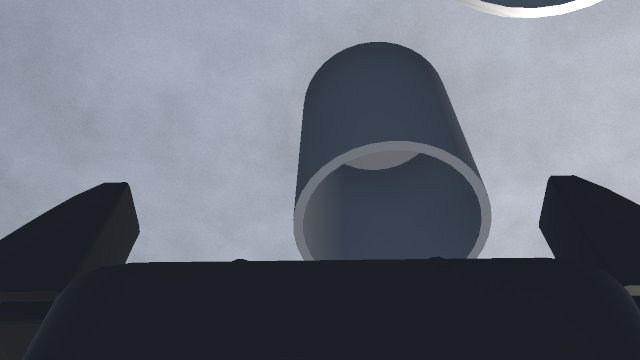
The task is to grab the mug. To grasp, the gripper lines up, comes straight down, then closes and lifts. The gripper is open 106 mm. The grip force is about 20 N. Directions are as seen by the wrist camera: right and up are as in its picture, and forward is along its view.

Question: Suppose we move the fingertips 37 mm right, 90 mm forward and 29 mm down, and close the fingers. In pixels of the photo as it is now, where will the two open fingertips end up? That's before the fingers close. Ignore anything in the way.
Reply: (290, 268) and (549, 265)

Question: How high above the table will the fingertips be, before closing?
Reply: 79 mm

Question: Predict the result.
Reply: It's held firmly, and lifts cleanly.
